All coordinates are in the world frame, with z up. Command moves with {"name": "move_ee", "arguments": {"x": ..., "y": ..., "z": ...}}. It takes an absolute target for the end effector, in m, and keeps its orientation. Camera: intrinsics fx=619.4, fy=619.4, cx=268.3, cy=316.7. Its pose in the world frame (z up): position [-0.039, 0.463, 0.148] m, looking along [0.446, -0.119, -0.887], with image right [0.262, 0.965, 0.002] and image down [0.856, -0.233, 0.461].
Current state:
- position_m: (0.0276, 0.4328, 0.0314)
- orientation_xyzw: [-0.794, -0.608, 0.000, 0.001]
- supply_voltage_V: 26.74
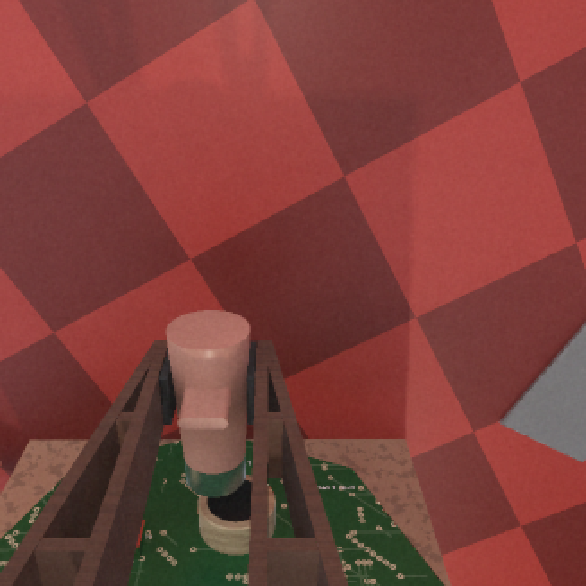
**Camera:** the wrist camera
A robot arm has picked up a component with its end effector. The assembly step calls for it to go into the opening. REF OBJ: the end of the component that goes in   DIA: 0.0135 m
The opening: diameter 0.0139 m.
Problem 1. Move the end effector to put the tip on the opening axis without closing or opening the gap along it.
{"name": "move_ee", "arguments": {"x": 0.0288, "y": 0.4372, "z": 0.0307}}
